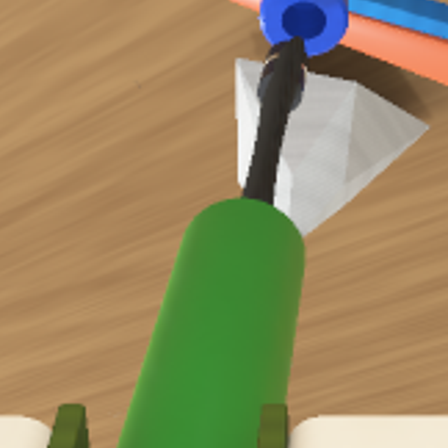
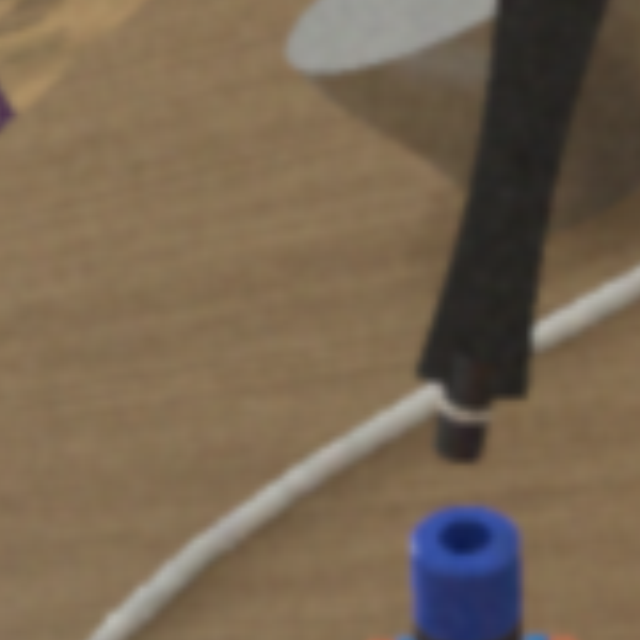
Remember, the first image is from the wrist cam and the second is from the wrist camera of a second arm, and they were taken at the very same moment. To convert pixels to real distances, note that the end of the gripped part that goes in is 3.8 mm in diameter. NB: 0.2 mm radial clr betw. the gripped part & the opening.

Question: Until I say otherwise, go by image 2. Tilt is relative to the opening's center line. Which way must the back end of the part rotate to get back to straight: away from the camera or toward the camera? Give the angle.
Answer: Toward the camera, 5°
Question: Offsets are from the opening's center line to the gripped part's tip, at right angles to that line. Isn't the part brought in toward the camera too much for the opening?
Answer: No
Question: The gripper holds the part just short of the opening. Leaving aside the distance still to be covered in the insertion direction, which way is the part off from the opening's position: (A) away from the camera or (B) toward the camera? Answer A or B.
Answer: A
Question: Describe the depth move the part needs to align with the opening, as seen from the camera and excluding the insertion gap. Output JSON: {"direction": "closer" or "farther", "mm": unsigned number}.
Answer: {"direction": "closer", "mm": 1}
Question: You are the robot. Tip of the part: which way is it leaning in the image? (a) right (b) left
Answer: b
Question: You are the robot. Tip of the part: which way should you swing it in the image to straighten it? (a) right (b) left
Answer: a
